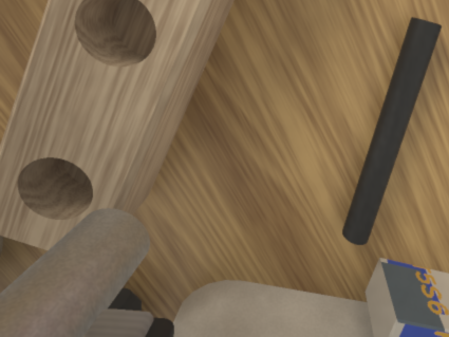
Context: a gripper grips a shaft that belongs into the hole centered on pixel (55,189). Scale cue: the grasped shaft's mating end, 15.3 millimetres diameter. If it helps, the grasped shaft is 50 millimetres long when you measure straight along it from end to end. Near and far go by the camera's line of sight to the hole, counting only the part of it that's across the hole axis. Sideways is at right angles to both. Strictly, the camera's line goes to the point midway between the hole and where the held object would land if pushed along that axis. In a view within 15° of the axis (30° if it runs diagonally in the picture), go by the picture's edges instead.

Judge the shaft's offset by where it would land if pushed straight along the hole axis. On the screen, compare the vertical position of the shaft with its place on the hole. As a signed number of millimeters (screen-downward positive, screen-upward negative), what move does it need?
-16.8 mm
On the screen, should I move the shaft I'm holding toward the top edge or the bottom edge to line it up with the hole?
top
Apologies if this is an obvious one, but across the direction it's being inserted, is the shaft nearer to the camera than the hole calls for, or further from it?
nearer
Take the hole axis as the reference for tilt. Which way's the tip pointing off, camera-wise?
Toward the camera.
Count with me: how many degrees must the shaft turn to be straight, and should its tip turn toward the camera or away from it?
5 degrees, away from the camera.
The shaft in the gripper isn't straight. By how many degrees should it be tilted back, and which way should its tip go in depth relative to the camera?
5°, tip away from the camera
